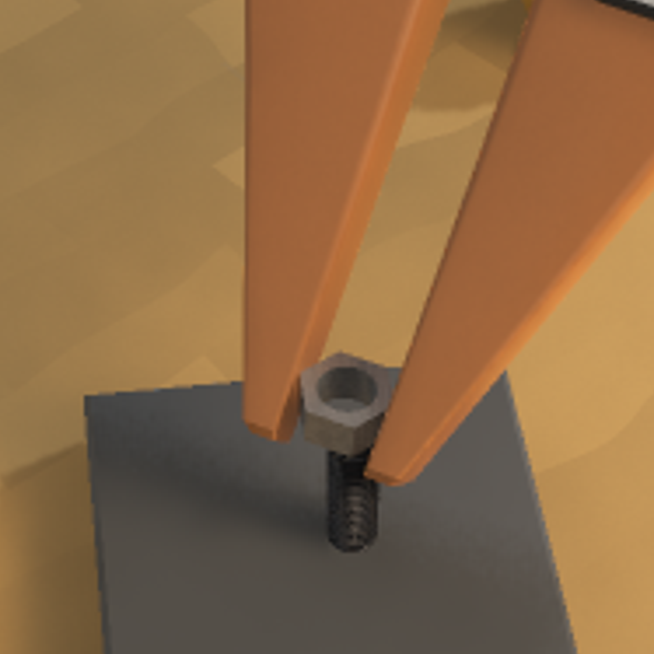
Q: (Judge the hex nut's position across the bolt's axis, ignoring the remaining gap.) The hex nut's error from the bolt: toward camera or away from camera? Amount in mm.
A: Away from camera, 2.5 mm.
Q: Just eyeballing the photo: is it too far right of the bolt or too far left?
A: It's too far left.
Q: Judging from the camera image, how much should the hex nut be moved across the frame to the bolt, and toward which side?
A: 1.1 mm toward the right
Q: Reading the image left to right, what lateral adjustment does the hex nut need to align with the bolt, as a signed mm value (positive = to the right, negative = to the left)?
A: +1.1 mm
